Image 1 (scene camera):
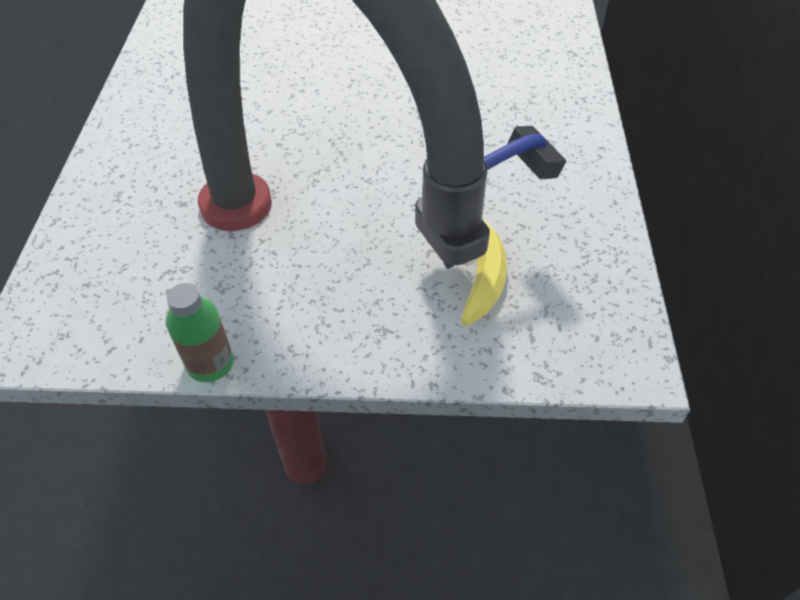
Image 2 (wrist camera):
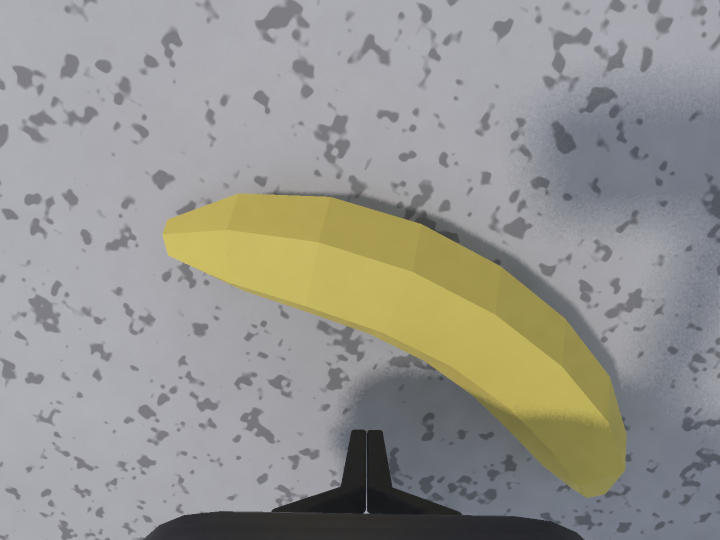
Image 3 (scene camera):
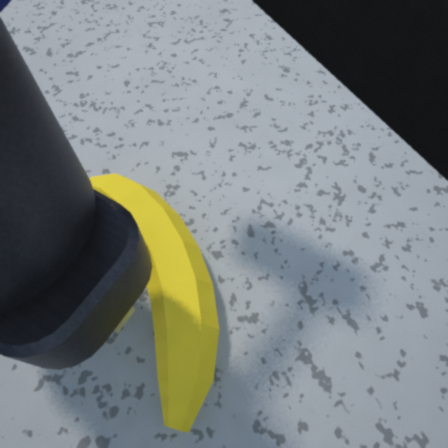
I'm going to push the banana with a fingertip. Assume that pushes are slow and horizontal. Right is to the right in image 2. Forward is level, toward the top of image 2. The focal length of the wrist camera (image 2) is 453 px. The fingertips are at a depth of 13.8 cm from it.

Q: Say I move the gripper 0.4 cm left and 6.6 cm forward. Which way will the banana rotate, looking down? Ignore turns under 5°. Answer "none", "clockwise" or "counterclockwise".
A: clockwise

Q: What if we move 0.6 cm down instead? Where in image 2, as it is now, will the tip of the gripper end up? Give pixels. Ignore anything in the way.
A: (366, 429)

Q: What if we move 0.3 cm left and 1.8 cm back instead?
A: (356, 488)

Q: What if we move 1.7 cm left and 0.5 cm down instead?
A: (313, 432)

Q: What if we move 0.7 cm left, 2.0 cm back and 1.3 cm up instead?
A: (341, 527)
